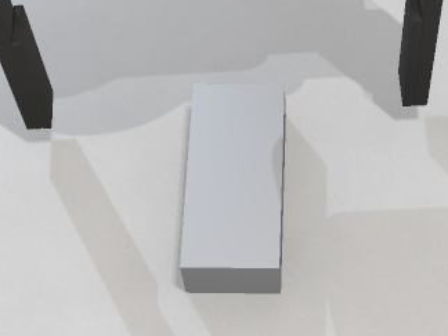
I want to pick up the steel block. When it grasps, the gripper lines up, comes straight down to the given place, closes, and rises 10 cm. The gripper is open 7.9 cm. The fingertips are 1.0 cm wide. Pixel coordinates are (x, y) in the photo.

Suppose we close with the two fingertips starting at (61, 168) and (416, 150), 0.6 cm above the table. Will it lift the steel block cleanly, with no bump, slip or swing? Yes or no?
Yes
